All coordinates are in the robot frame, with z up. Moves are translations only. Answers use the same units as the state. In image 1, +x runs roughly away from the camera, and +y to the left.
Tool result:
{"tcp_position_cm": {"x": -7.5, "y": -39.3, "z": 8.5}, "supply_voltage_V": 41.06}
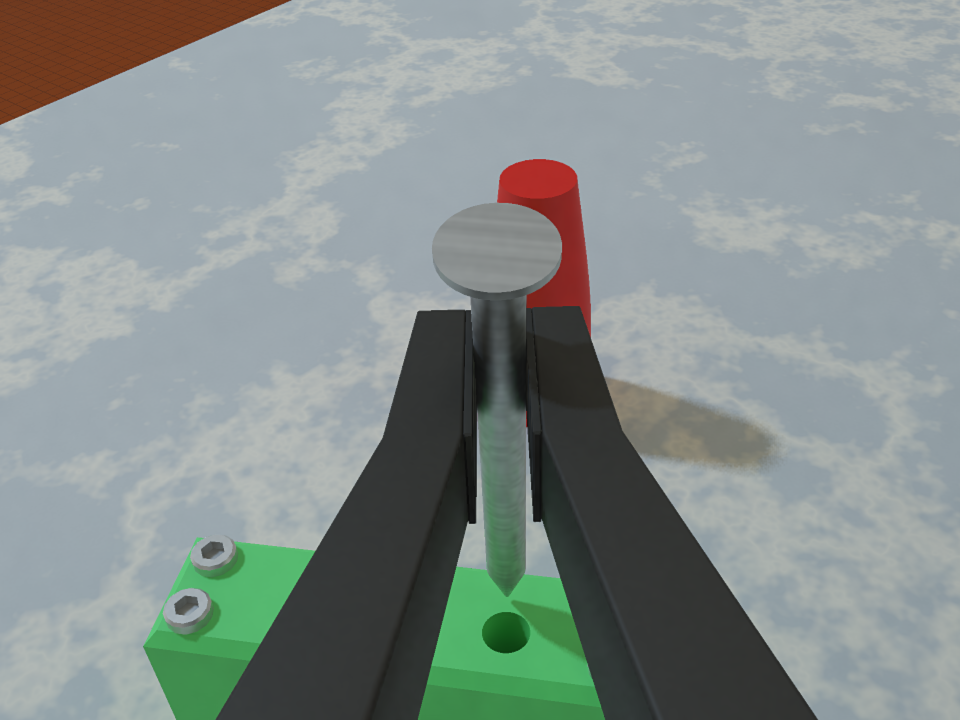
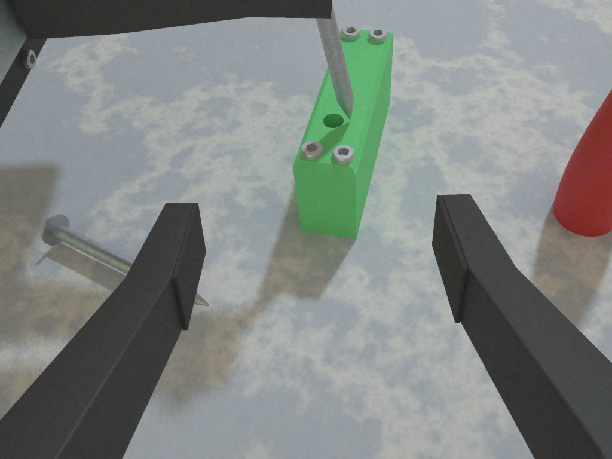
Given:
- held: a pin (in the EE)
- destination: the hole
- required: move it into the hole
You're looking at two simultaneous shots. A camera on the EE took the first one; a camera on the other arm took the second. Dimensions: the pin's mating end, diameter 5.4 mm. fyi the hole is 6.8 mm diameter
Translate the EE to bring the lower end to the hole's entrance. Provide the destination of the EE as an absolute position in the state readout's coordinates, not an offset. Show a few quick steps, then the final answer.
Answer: Now at {"x": -7.5, "y": -39.3, "z": 8.5}
Move by {"x": -0.5, "y": 0.0, "z": -0.1}
x: -7.5 - 0.5 = -8.0
y: -39.3 + 0.0 = -39.3
z: 8.5 - 0.1 = 8.4
Answer: {"x": -8.0, "y": -39.3, "z": 8.4}
